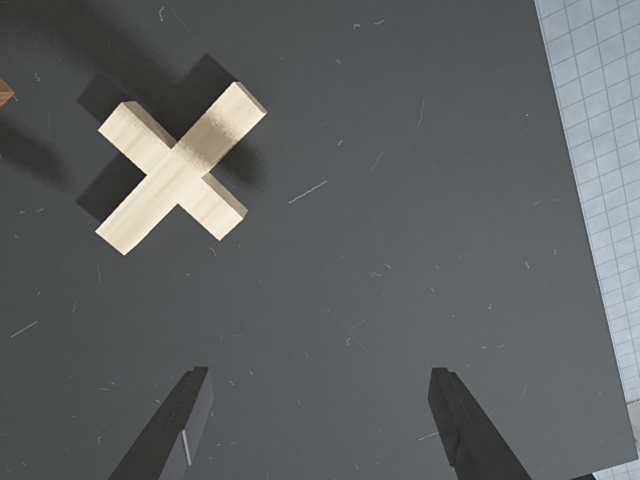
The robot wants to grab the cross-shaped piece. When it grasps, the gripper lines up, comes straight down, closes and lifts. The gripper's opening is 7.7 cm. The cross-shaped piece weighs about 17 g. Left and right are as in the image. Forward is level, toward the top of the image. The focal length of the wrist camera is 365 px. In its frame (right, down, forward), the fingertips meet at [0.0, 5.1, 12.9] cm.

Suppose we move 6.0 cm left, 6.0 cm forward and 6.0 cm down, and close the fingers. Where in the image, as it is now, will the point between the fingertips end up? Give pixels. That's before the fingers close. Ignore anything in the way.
[185, 177]

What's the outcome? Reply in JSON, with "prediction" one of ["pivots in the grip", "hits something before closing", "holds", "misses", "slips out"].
{"prediction": "holds"}
